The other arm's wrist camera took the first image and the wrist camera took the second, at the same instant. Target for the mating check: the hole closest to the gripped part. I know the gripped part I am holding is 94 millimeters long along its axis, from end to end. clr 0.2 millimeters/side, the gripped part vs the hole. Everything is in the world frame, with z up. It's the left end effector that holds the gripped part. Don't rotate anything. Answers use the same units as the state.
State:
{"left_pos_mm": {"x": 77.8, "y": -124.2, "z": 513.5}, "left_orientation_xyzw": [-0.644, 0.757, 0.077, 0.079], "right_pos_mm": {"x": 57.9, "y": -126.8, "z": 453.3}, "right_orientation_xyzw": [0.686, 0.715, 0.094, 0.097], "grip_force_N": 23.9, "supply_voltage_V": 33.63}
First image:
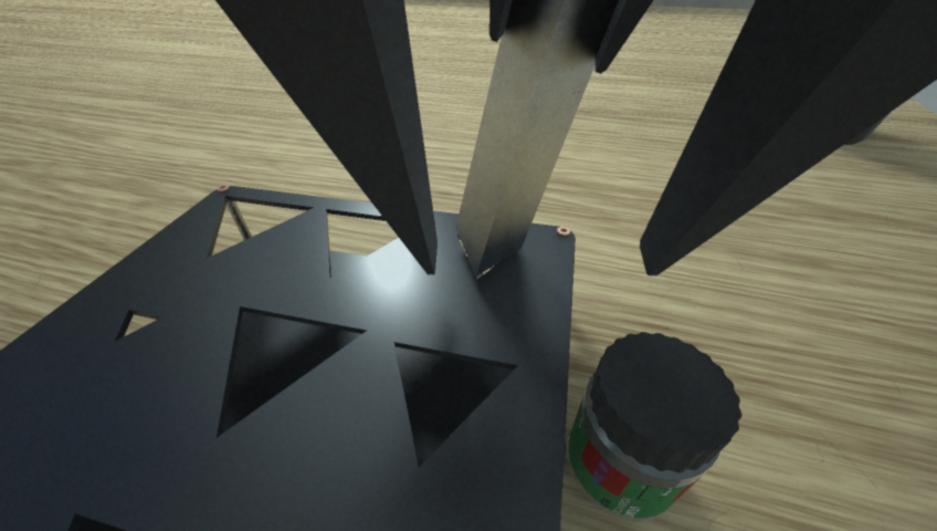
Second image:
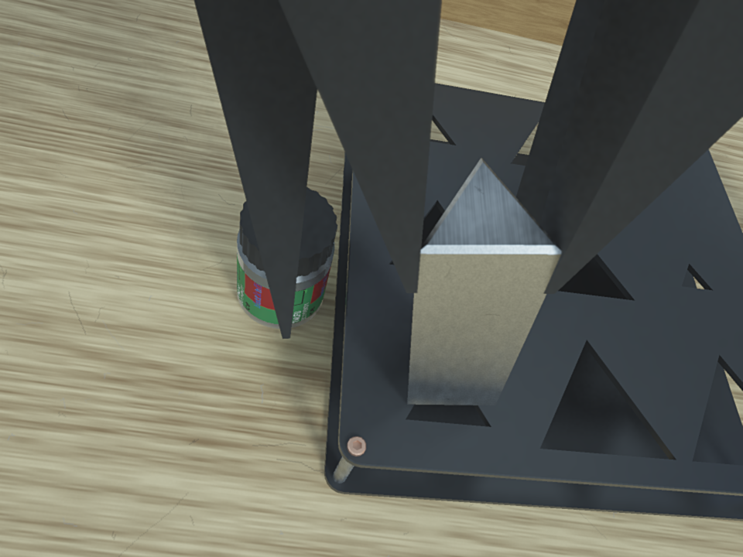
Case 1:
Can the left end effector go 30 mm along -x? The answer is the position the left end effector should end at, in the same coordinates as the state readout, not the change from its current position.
{"x": 47.8, "y": -124.2, "z": 513.5}
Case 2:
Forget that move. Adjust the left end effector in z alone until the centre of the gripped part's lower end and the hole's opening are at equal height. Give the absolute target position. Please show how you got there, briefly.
Now at {"x": 77.8, "y": -124.2, "z": 513.5}
Move by {"x": 0.0, "y": 0.0, "z": -3.1}
x: 77.8 + 0.0 = 77.8
y: -124.2 + 0.0 = -124.2
z: 513.5 - 3.1 = 510.4
Answer: {"x": 77.8, "y": -124.2, "z": 510.4}
